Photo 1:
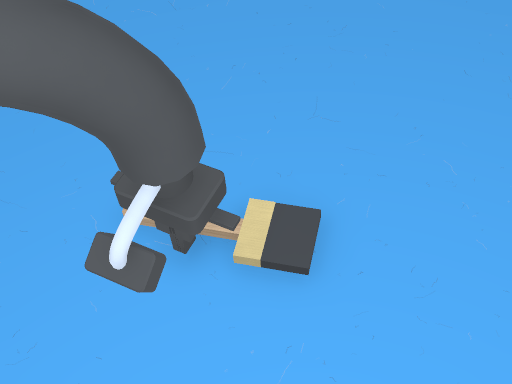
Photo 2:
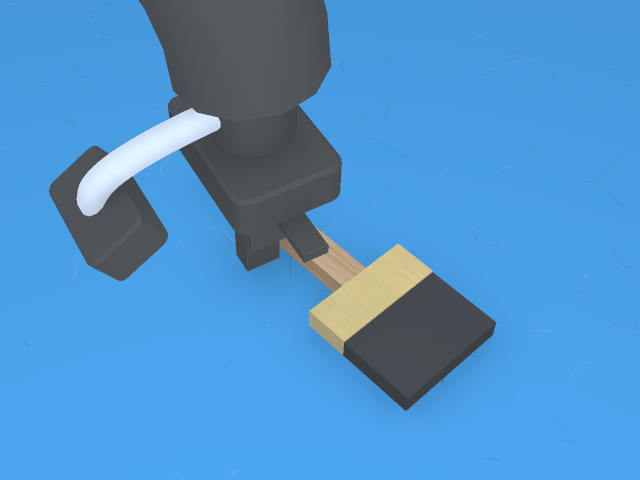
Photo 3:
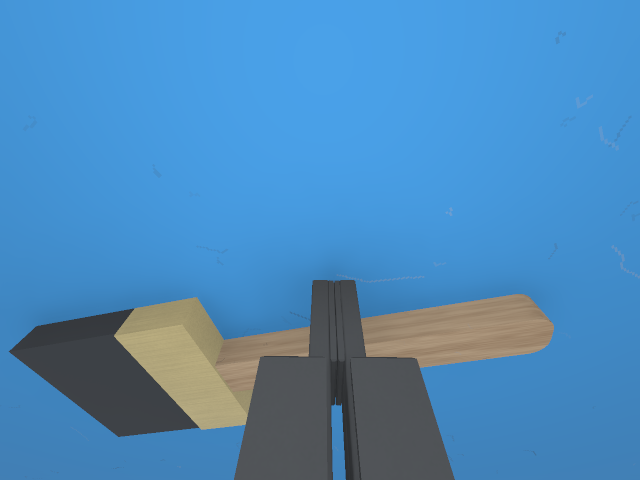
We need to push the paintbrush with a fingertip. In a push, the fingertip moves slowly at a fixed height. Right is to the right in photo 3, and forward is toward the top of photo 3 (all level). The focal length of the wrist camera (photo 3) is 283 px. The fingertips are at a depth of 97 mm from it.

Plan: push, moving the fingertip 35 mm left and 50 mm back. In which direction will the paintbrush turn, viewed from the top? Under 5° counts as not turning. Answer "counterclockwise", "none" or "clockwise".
clockwise

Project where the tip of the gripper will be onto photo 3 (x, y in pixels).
[250, 384]
